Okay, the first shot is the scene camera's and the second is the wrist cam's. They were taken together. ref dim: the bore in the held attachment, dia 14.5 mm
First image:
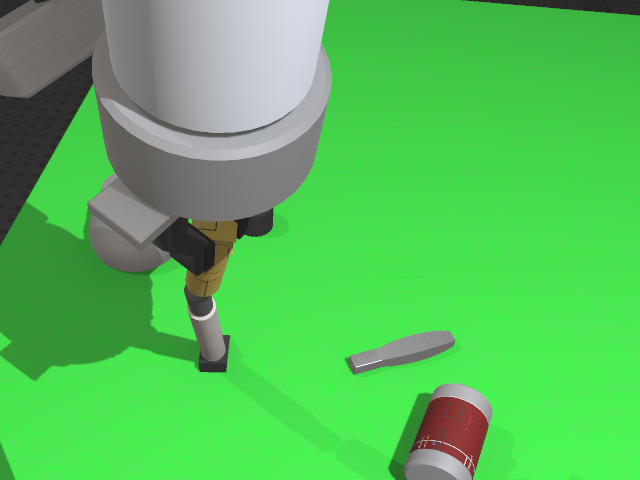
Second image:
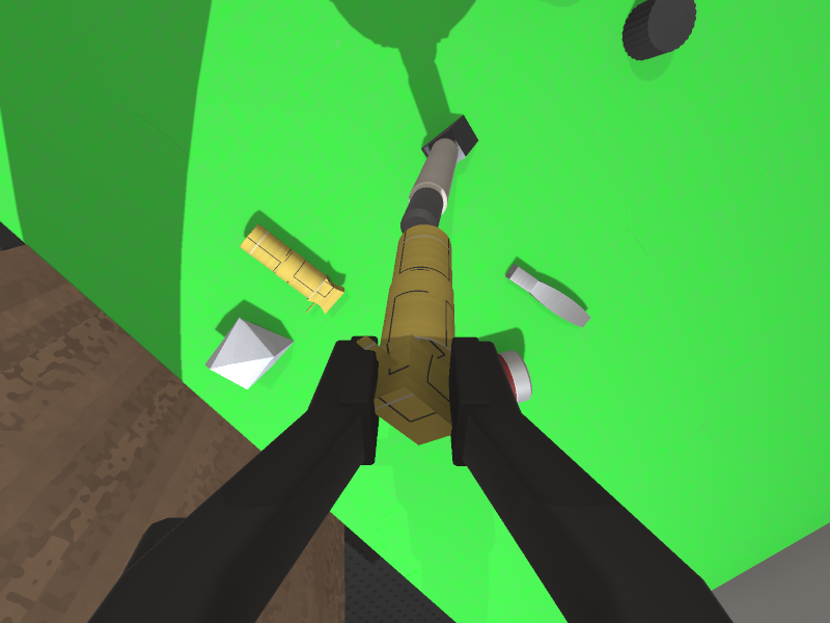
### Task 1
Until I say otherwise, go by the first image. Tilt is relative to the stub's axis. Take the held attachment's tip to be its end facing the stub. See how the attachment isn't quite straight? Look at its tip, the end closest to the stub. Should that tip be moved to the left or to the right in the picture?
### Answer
Right

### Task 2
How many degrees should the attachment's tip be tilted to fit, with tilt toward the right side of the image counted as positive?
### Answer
8.5°

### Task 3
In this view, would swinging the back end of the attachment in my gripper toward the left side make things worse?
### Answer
No

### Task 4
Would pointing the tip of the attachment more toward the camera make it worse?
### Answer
No

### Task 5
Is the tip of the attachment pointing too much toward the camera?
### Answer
No

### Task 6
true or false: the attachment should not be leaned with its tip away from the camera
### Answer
true

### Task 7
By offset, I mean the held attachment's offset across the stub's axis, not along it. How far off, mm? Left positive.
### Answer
-4.4 mm

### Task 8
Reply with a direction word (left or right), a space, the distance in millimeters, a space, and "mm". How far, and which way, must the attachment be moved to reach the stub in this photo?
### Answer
left 4.4 mm
